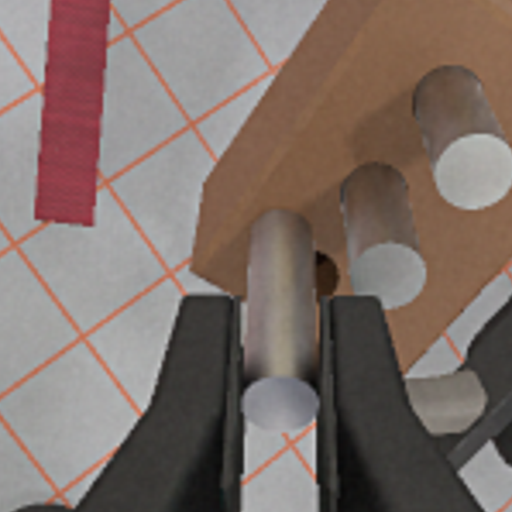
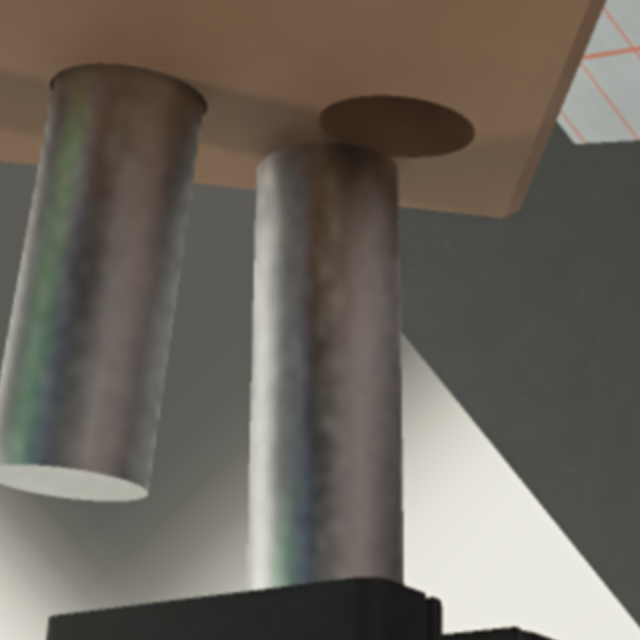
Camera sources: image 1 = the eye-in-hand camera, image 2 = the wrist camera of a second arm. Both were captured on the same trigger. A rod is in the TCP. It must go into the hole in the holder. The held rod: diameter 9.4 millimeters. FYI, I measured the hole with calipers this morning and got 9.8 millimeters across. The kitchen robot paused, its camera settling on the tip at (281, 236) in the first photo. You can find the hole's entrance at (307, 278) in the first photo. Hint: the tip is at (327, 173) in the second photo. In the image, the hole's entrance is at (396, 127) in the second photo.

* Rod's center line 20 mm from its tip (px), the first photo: (281, 321)
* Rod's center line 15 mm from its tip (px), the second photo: (326, 391)
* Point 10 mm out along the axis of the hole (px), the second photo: (381, 279)
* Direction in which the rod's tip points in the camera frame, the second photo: [0.00, -0.90, 0.43]
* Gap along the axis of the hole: 0.7 mm
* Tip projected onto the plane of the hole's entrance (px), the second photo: (329, 163)
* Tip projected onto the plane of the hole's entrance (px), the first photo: (281, 234)

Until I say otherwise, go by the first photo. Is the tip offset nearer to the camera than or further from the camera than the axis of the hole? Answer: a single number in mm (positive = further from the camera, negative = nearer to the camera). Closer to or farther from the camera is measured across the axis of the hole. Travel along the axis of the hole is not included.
-7.5

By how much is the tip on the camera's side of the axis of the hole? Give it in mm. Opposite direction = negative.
7.5

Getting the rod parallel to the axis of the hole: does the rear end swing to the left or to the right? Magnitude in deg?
0°

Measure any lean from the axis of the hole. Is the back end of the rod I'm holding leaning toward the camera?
No.

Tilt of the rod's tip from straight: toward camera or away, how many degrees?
Toward, 7°

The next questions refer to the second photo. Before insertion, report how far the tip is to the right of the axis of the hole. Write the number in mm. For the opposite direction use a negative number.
-4.1
